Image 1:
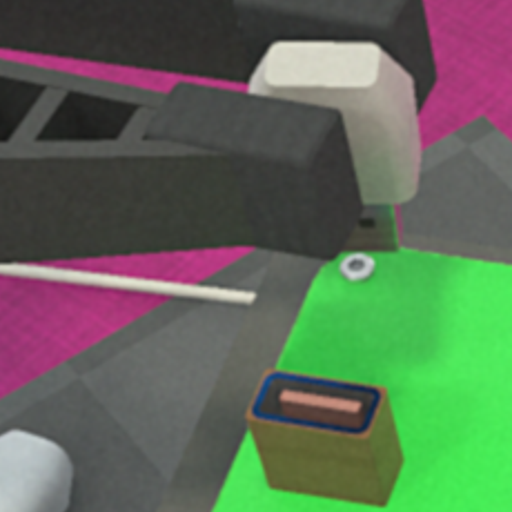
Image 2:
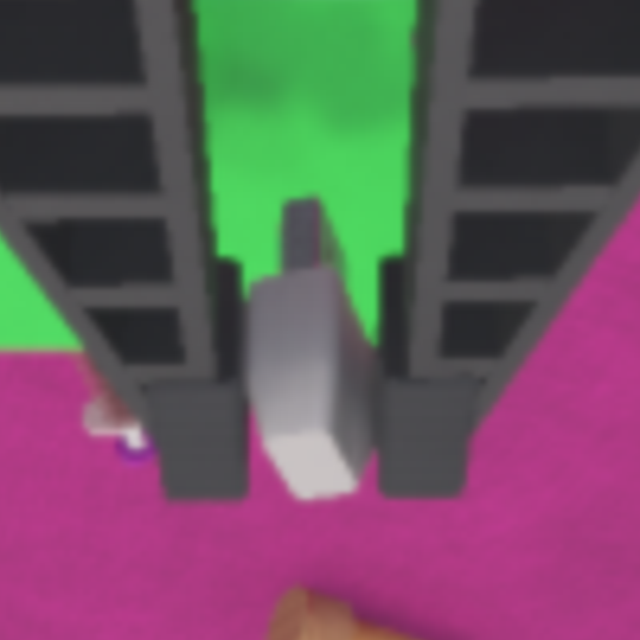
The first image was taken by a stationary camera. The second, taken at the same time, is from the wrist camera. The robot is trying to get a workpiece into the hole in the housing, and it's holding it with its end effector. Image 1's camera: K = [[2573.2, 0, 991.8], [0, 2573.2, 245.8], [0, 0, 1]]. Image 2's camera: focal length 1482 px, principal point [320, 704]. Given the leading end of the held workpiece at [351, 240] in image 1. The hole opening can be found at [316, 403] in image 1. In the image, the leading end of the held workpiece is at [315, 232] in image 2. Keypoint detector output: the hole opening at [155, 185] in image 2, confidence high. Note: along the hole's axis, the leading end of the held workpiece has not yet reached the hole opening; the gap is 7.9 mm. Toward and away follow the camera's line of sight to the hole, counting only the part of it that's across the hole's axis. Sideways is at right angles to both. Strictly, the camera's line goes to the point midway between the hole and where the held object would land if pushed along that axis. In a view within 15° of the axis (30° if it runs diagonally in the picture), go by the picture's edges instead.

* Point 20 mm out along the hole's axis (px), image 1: [286, 299]
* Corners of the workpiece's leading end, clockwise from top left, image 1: [303, 225], [403, 226], [399, 254], [298, 253]
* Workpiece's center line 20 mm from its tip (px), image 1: [333, 126]
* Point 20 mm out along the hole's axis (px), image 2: [137, 324]
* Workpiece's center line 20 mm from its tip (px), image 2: [312, 383]
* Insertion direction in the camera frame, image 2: [0.05, -0.91, 0.42]
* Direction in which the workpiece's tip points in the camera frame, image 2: [0.01, -0.92, 0.38]
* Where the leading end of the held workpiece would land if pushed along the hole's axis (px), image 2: [319, 178]
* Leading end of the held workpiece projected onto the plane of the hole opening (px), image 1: [361, 280]
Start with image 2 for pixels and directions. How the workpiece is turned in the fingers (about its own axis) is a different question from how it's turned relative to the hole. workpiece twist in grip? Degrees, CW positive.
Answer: -16.5°
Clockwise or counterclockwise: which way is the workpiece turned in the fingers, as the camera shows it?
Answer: counterclockwise
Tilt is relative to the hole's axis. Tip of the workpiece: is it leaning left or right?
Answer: Left.
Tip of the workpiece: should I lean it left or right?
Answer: Right.
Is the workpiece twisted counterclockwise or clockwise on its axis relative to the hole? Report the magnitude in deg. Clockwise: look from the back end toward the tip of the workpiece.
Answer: 12.9° counterclockwise
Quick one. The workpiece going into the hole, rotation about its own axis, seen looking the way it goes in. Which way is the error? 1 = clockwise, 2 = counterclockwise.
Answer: 2
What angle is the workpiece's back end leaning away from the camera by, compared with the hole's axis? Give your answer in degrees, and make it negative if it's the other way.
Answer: 2.0
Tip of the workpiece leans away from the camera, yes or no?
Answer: No
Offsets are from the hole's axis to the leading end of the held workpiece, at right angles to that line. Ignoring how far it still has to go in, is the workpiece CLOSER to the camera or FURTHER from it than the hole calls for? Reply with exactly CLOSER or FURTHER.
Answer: CLOSER
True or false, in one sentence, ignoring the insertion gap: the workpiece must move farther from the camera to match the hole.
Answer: True, it must move farther from the camera.
